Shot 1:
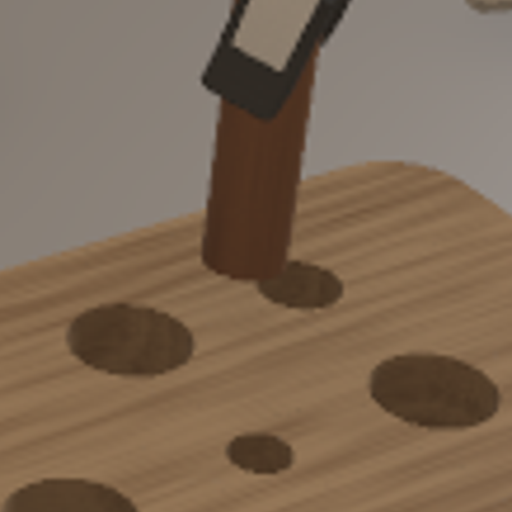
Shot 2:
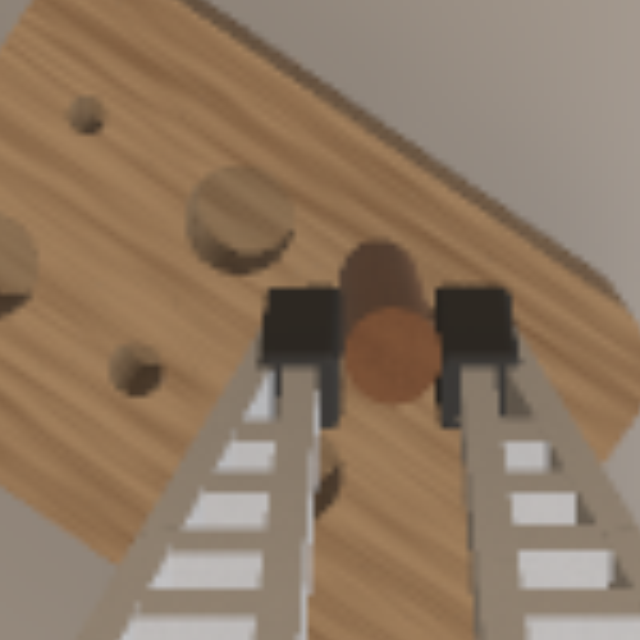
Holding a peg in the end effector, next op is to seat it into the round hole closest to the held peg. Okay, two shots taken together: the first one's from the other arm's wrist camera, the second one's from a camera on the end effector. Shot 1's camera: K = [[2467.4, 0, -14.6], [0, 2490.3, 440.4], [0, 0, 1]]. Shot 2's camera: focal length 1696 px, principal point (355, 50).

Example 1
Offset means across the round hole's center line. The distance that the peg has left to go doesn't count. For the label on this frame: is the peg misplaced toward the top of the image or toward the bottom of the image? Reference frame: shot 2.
Top

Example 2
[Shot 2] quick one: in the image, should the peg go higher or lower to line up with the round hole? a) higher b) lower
b

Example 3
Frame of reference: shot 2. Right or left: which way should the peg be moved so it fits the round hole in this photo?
right

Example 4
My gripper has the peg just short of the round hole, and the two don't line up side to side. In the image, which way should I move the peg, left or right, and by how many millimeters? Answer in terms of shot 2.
Right, 2 mm

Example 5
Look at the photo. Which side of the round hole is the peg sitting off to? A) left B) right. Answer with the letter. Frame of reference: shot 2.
A

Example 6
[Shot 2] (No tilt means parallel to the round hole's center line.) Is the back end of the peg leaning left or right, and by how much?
Right, 2.3°

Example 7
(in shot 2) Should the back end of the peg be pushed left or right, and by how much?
Left, 2.3°
